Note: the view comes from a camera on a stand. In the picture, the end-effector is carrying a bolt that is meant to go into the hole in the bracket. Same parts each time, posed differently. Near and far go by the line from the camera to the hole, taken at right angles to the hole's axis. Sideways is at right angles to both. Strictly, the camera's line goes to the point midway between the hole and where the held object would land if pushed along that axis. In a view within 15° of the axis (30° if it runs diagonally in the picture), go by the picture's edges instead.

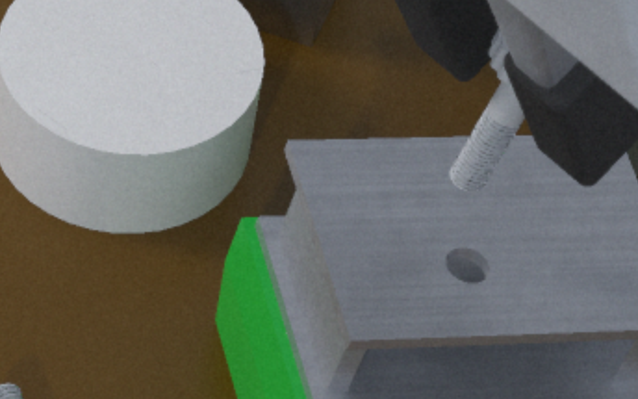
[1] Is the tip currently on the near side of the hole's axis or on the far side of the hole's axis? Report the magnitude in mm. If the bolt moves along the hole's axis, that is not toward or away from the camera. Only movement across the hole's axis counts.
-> 3.4 mm to the far side

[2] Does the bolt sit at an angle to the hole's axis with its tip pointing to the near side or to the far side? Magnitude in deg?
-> 0°

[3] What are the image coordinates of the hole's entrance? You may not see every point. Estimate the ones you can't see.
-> (467, 265)

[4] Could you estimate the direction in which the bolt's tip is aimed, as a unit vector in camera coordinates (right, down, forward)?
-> [-0.22, 0.57, 0.80]

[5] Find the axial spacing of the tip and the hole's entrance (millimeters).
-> 11.2

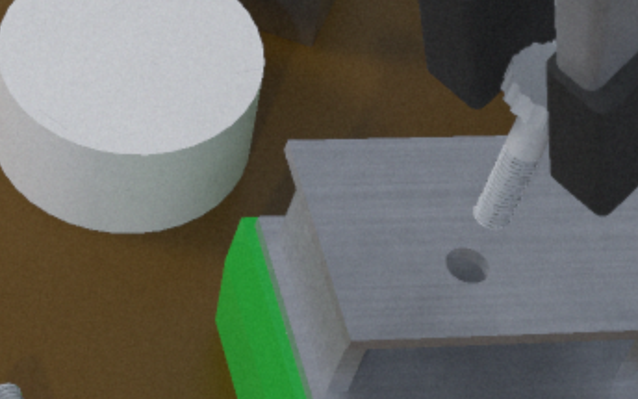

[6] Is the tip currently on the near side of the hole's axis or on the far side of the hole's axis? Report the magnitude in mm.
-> 0.4 mm to the near side

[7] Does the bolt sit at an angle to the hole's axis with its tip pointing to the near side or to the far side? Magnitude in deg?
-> 0°

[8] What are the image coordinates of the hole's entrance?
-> (467, 265)

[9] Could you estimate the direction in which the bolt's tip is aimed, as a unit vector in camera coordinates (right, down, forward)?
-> [-0.15, 0.60, 0.78]

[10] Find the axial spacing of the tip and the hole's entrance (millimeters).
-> 10.5

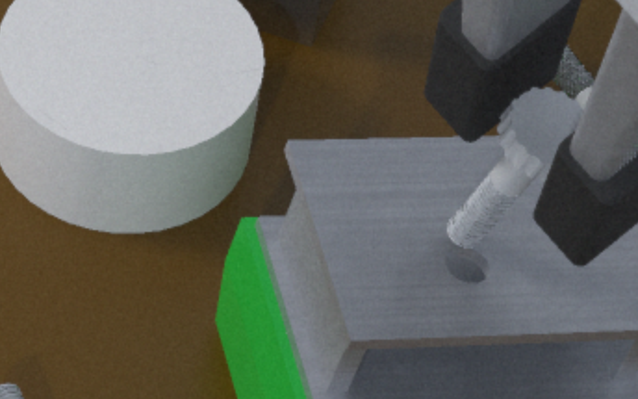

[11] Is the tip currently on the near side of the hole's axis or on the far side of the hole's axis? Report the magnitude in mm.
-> 3.3 mm to the far side

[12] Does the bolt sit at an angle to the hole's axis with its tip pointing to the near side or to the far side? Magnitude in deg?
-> 5° to the far side

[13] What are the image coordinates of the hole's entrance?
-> (467, 265)

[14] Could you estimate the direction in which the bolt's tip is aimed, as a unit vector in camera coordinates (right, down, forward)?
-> [-0.27, 0.46, 0.85]

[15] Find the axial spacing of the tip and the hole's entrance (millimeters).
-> 1.8

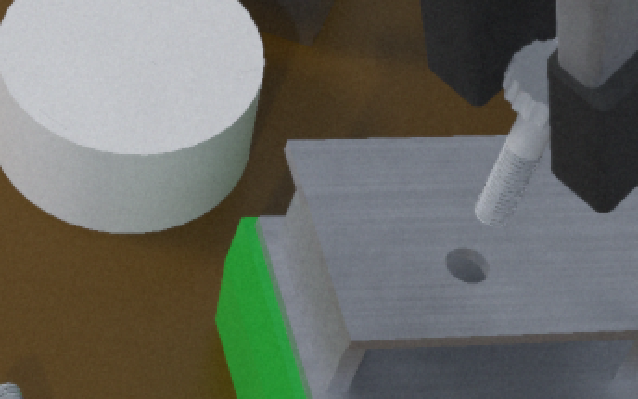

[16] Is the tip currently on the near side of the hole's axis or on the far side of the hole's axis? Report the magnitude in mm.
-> 0.0 mm

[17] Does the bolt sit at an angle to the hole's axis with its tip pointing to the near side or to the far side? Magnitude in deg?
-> 0°

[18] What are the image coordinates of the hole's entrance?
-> (467, 265)

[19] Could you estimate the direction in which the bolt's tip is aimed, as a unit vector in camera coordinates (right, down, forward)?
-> [-0.15, 0.60, 0.78]

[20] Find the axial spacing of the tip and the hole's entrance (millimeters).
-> 10.6

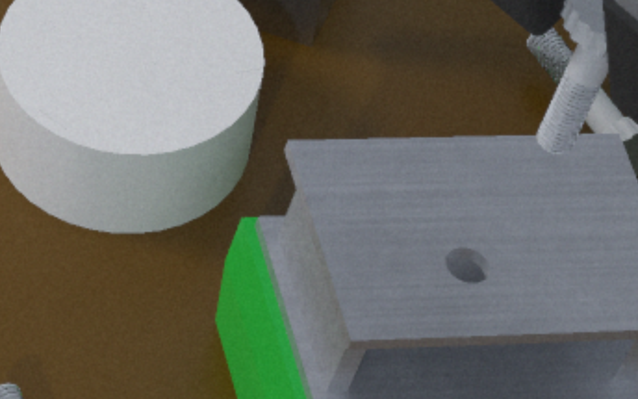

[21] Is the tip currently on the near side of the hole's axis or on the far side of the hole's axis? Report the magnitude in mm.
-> 10.3 mm to the far side

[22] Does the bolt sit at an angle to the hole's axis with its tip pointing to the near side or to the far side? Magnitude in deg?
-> 3° to the far side

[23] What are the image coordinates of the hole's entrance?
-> (467, 265)

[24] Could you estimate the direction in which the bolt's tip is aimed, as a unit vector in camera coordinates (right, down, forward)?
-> [-0.12, 0.57, 0.81]

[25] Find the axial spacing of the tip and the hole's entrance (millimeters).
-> 17.1

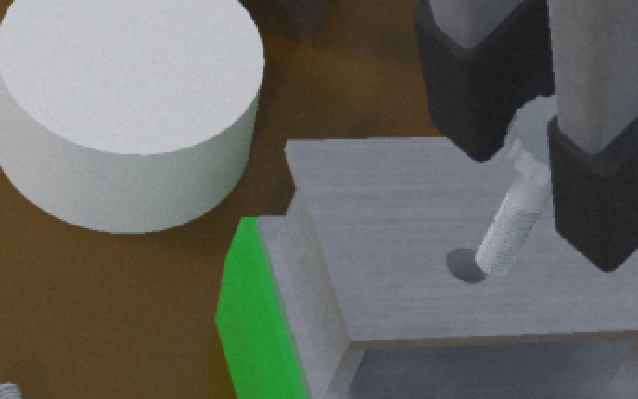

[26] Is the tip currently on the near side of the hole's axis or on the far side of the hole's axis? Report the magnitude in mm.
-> 7.0 mm to the near side

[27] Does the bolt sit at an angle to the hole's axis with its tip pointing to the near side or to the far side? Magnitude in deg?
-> 3° to the far side

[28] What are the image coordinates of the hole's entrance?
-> (467, 265)

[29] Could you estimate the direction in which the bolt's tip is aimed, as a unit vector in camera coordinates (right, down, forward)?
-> [-0.15, 0.55, 0.82]

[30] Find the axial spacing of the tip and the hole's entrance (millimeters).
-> 10.0

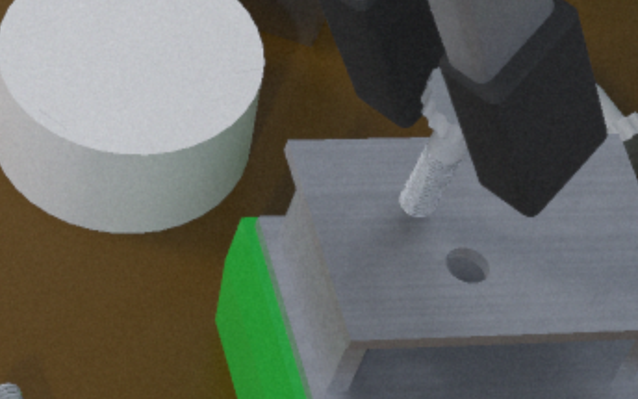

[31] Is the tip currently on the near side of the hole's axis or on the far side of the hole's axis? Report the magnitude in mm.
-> 5.0 mm to the far side

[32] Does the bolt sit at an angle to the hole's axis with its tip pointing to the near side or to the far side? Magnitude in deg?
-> 9° to the far side

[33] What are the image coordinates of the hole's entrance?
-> (467, 265)

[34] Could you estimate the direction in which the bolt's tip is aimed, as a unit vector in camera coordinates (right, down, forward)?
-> [-0.13, 0.47, 0.87]

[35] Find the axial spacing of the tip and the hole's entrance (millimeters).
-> 1.8

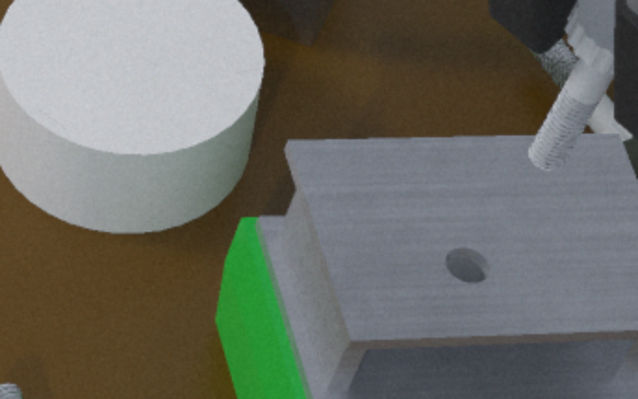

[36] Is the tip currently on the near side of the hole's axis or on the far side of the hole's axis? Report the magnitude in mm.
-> 7.1 mm to the far side

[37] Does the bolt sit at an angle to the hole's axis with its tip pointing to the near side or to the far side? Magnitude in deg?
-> 1° to the far side

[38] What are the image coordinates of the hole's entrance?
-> (467, 265)

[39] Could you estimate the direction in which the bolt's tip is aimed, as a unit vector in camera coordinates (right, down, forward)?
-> [-0.18, 0.57, 0.80]

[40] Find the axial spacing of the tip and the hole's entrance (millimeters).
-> 16.8
